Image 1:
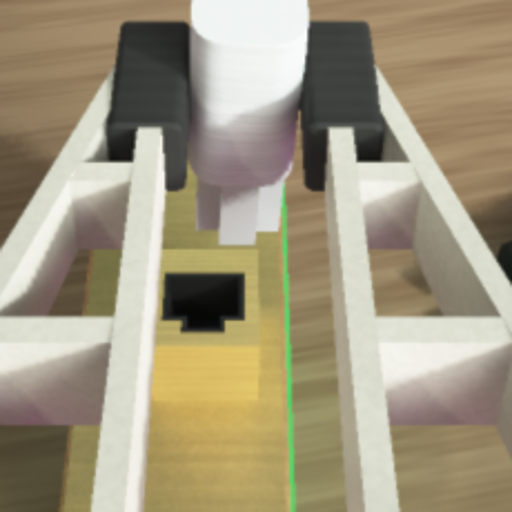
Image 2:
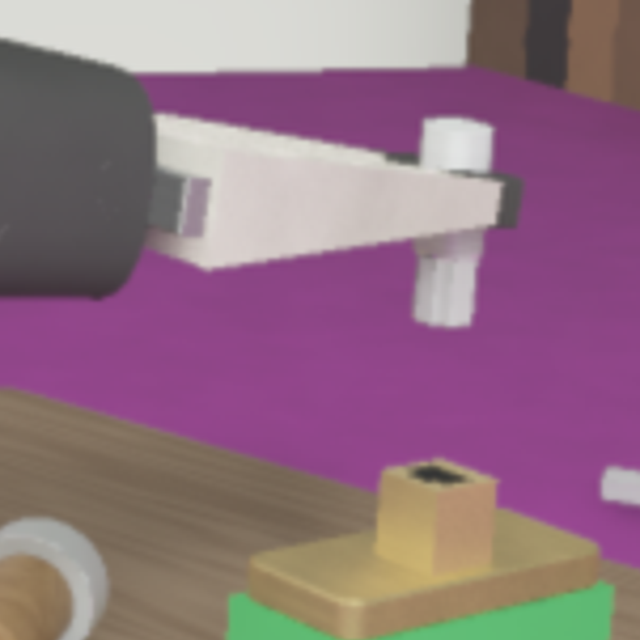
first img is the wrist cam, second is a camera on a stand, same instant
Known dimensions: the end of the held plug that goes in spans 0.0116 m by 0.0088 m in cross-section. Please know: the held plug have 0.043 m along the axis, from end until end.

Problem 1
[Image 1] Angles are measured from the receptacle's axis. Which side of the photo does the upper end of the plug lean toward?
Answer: The right.
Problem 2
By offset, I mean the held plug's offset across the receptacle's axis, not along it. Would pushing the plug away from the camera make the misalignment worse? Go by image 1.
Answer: No
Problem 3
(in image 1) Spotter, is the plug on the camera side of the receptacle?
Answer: Yes
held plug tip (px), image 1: (237, 211)
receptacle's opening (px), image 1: (204, 296)
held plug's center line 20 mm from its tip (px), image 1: (242, 126)
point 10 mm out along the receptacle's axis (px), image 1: (202, 264)
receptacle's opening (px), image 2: (439, 475)
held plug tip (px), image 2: (441, 319)
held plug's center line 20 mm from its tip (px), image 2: (449, 230)
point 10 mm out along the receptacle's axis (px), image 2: (442, 432)
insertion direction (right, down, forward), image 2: [-0.06, 0.97, 0.24]
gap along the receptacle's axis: 38.3 mm
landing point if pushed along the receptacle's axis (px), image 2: (429, 487)
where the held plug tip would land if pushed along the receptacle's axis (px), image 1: (238, 343)
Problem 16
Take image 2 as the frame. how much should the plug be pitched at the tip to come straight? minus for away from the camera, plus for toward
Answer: +2°
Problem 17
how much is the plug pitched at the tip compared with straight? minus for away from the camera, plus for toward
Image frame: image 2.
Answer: -2°
